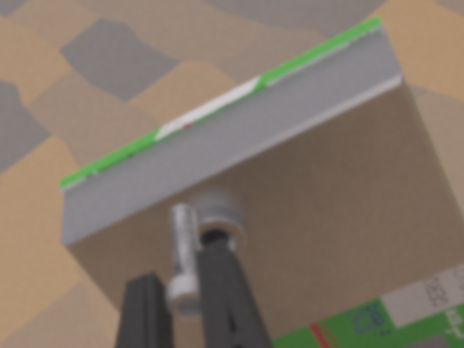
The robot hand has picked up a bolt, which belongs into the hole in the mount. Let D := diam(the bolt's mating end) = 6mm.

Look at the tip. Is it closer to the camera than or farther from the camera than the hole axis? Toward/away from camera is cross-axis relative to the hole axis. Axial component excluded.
Closer

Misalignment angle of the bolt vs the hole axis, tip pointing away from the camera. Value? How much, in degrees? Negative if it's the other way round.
0
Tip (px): [182, 214]
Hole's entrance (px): [215, 244]
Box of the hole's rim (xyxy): [200, 232, 229, 255]
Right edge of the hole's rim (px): [229, 242]
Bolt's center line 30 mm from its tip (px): [190, 306]
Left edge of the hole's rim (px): [200, 245]
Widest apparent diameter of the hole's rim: 29 px
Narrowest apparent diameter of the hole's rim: 23 px
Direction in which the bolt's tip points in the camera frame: [0.00, -0.67, 0.74]
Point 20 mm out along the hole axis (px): [222, 302]
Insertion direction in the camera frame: [0.00, -0.67, 0.74]
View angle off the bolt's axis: 36°
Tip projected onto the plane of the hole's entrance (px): [181, 209]
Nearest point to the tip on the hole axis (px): [215, 249]
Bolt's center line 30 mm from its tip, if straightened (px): [190, 306]
